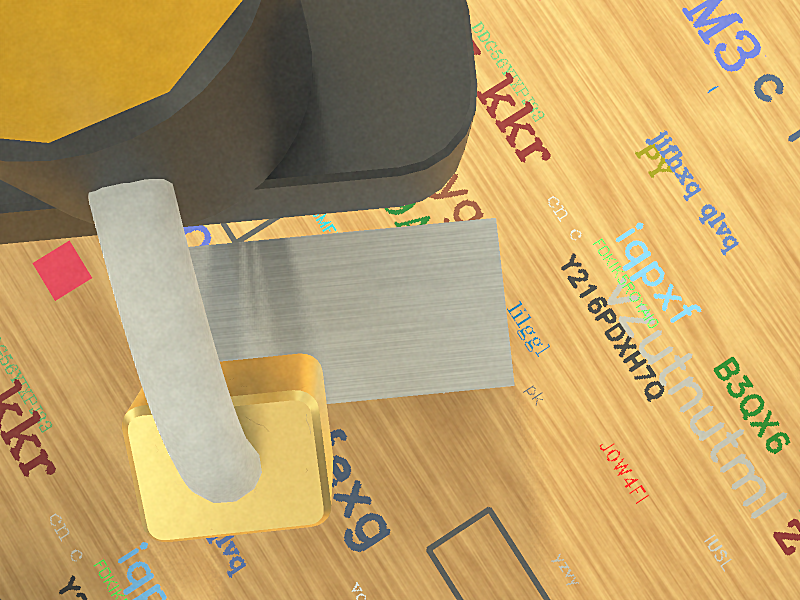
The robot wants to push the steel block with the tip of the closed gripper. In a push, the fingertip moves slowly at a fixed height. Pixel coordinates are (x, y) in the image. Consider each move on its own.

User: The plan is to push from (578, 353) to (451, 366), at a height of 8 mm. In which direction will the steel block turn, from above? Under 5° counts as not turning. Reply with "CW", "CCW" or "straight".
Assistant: CW

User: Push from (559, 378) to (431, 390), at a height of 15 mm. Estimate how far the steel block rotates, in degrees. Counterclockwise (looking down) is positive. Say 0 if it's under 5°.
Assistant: -16

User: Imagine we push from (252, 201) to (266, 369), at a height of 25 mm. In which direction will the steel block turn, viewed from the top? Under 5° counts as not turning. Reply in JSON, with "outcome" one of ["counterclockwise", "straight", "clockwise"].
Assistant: {"outcome": "counterclockwise"}

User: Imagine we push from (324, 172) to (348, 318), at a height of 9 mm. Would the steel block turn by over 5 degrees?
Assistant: No.

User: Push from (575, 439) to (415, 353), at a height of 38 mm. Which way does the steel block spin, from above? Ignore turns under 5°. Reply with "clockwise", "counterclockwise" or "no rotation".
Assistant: counterclockwise

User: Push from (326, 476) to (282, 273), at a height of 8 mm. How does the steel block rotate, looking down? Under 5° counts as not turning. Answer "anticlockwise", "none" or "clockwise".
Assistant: clockwise

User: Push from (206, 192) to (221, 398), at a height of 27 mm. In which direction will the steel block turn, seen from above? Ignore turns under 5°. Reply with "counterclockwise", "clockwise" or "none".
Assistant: counterclockwise

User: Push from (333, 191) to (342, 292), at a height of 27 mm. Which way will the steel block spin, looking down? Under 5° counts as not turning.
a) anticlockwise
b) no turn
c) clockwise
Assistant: b

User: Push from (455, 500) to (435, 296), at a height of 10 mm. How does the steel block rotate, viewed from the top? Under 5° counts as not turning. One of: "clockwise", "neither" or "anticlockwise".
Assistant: anticlockwise

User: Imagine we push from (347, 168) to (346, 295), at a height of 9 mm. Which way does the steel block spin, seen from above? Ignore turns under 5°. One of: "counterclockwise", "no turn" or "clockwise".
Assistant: no turn

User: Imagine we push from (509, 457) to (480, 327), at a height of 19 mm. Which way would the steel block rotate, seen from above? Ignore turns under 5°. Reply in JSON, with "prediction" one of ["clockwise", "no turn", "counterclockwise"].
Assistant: {"prediction": "counterclockwise"}
